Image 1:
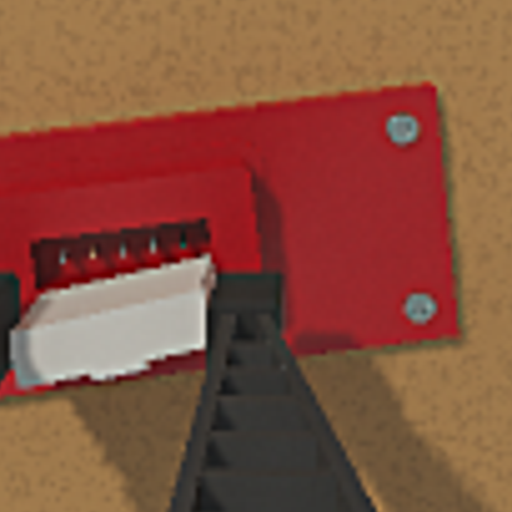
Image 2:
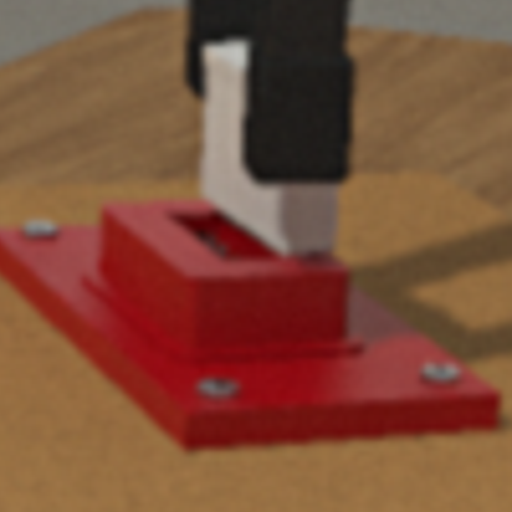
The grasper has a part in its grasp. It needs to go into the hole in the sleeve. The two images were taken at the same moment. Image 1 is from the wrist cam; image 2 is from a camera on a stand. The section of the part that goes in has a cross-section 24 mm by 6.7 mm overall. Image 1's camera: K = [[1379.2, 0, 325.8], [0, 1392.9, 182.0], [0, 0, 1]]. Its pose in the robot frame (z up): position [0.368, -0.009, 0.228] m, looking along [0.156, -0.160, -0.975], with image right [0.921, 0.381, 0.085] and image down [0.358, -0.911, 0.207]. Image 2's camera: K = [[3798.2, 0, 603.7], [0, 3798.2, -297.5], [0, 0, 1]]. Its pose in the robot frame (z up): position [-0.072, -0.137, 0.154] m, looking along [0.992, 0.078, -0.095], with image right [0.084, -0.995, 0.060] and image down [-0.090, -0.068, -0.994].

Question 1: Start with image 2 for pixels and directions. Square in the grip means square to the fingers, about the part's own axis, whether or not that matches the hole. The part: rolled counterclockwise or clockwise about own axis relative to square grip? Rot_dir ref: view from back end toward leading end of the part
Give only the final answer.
Counterclockwise
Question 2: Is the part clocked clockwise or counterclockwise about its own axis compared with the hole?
Counterclockwise
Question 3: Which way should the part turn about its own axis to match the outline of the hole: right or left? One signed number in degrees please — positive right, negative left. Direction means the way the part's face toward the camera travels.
-7
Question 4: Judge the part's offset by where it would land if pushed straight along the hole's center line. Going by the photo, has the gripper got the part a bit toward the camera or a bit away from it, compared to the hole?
A bit away from the camera, 2.4 mm.
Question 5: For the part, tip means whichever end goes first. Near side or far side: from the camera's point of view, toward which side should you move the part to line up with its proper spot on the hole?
Near side
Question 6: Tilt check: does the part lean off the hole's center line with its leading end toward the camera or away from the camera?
Away
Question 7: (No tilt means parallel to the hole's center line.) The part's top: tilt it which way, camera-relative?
Away from the camera.
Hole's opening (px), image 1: (122, 255)
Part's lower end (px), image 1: (131, 297)
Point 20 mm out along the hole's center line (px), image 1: (112, 297)
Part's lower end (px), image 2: (267, 223)
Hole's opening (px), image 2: (222, 235)
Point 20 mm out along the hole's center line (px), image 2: (231, 73)
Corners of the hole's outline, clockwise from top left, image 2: (163, 213), (220, 210), (284, 259), (226, 261)
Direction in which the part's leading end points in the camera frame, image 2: [-0.07, 0.98, 0.18]
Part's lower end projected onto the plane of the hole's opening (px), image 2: (266, 232)
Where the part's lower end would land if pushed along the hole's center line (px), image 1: (132, 295)
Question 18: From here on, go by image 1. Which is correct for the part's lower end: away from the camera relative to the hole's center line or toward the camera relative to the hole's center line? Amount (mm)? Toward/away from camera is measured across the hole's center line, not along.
Away, 5.3 mm
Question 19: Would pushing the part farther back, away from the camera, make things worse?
Yes
